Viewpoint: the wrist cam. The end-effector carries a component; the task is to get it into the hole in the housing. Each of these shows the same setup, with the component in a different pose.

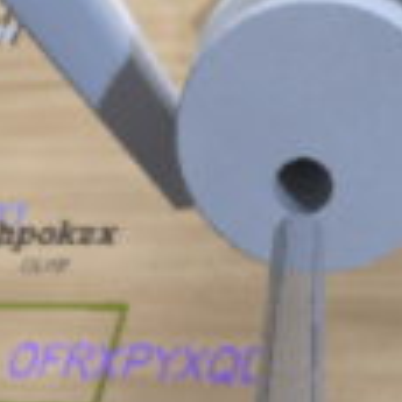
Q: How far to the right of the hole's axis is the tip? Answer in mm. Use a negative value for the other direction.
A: 0
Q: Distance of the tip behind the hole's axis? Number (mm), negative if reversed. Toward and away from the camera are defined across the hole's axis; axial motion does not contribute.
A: 0
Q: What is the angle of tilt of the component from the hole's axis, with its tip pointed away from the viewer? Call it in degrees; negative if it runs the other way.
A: 0
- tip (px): (299, 239)

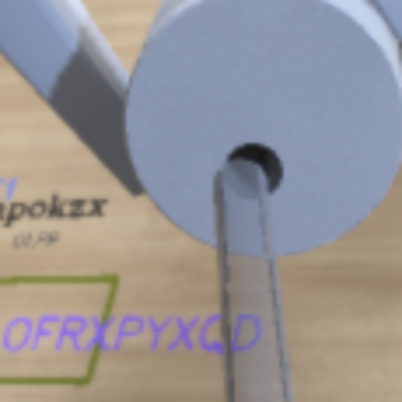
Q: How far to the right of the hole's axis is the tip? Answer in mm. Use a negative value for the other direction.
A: -1
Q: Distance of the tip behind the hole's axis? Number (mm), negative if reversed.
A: -6
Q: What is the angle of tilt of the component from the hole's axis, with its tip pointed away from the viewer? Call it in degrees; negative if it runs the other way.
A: -3
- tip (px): (240, 184)

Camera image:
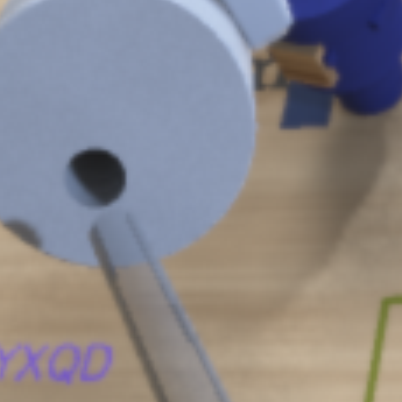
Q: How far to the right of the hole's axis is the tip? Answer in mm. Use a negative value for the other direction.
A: 4
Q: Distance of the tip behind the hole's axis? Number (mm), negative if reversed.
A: 1
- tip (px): (116, 234)
